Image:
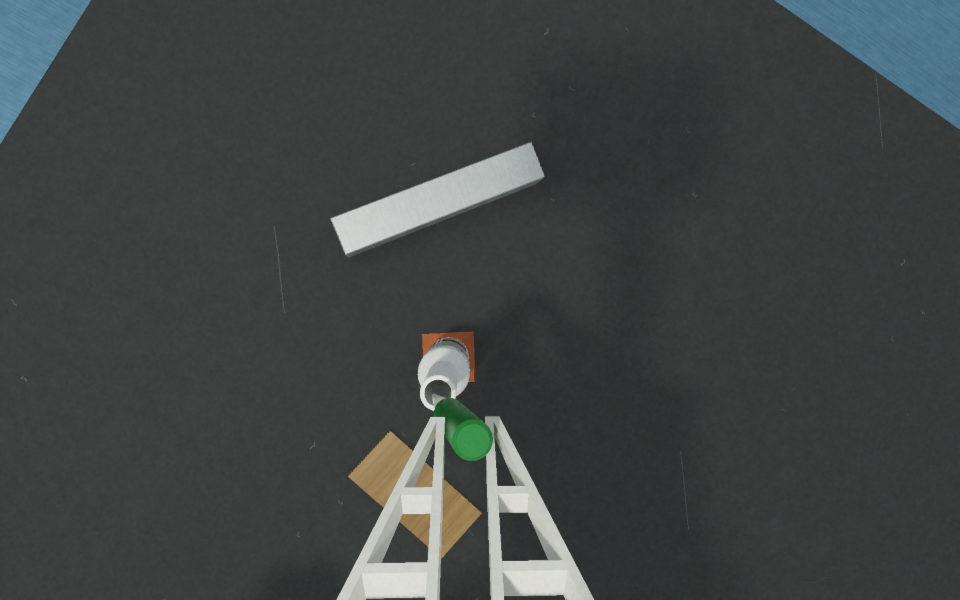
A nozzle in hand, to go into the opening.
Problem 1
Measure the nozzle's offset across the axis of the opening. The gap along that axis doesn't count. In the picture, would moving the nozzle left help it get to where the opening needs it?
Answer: No
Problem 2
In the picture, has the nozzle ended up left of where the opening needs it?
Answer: Yes
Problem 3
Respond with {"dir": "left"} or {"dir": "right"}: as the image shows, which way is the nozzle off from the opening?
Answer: {"dir": "left"}
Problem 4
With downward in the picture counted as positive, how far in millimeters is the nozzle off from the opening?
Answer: +0.8 mm
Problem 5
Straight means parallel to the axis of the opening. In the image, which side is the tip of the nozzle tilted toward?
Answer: Left
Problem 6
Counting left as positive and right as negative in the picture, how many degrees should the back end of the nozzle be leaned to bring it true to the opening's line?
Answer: 8°
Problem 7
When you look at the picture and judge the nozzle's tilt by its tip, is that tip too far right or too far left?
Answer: The tip is too far left.
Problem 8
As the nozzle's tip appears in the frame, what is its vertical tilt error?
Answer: Tip tilted down
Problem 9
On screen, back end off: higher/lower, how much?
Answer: Higher, 4°
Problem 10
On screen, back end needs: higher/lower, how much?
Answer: Lower, 4°
